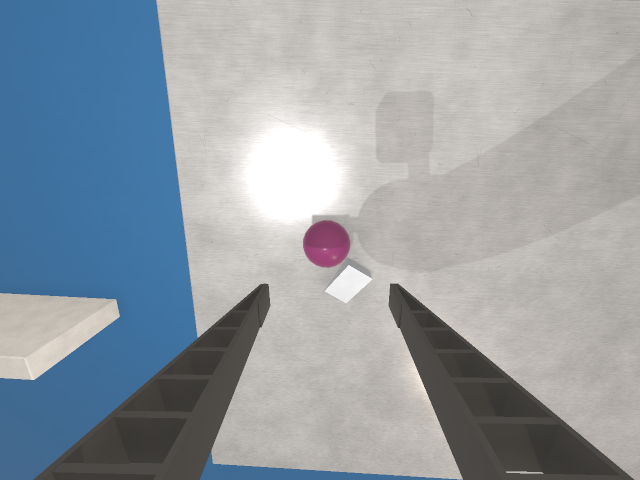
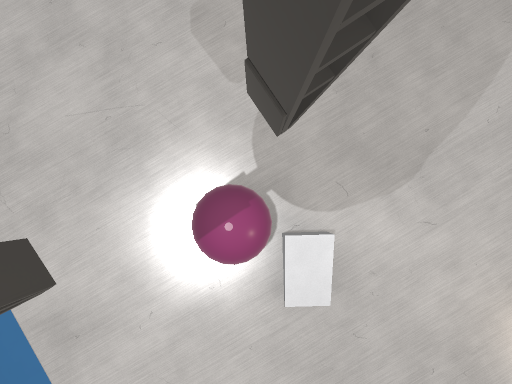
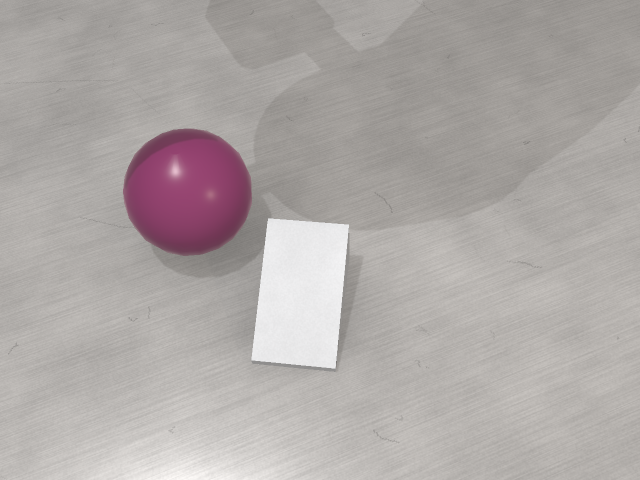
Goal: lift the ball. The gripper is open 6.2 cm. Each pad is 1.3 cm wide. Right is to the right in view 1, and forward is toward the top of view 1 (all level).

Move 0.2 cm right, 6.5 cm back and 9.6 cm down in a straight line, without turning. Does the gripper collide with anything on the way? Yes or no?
No
